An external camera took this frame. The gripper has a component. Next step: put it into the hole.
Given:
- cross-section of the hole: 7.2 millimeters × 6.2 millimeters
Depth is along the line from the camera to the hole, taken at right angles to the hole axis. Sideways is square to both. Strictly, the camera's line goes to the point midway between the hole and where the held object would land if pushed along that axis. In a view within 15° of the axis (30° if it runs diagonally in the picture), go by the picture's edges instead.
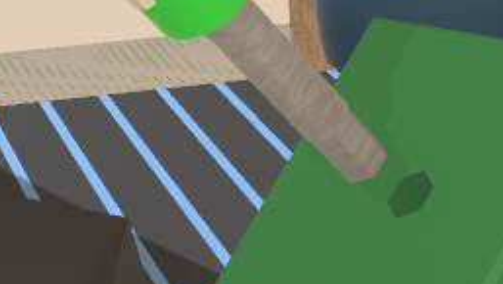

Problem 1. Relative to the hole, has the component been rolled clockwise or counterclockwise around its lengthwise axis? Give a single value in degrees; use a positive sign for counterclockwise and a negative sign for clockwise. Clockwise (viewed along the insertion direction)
-1
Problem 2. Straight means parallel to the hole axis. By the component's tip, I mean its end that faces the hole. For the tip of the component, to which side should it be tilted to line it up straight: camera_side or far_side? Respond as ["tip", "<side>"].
["tip", "camera_side"]
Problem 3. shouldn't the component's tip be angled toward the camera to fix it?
yes
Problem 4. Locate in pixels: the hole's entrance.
(410, 194)
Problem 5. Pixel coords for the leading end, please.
(365, 163)
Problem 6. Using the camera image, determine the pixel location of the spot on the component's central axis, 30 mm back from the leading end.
(237, 26)
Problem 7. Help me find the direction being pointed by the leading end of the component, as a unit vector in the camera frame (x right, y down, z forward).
[0.48, 0.46, 0.75]
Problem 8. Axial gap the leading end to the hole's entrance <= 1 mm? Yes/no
no
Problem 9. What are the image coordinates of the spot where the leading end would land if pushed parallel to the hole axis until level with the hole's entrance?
(406, 201)
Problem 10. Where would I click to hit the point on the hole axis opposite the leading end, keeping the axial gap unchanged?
(369, 155)
